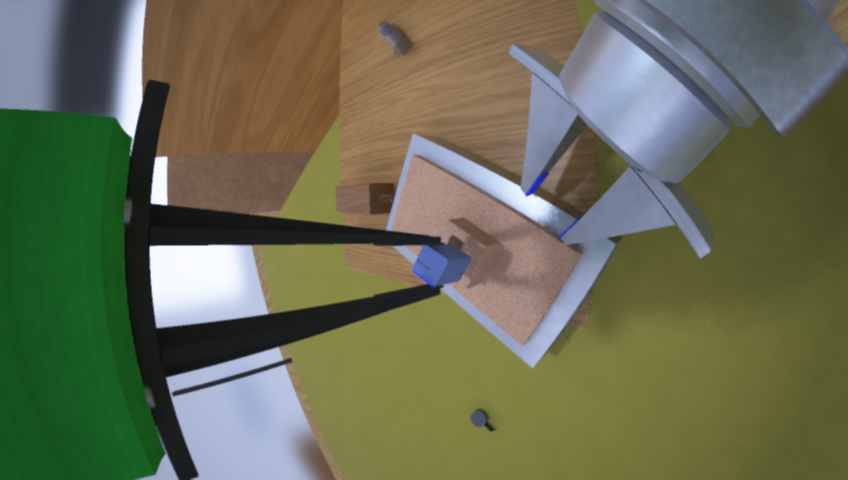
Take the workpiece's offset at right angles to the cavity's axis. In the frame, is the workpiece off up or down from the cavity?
down

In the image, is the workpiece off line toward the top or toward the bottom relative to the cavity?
Toward the bottom

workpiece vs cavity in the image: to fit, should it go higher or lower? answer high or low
high

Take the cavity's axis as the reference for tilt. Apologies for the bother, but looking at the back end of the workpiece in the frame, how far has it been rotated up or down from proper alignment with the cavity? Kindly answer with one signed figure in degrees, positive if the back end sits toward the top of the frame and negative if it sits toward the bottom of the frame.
+4°

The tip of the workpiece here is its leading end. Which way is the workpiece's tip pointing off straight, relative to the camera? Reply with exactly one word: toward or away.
away

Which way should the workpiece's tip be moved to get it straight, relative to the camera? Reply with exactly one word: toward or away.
toward

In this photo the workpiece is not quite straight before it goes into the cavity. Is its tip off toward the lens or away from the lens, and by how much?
Away from the lens, 13°

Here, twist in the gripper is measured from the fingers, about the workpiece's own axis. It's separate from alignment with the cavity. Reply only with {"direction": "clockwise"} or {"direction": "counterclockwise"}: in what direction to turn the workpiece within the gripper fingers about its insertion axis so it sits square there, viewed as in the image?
{"direction": "counterclockwise"}

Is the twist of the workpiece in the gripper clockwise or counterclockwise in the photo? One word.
clockwise

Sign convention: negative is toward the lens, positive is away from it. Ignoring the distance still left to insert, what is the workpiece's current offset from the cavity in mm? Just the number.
-3.7

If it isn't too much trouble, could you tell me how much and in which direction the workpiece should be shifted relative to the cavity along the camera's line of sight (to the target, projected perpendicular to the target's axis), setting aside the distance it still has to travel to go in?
3.7 mm away from the camera
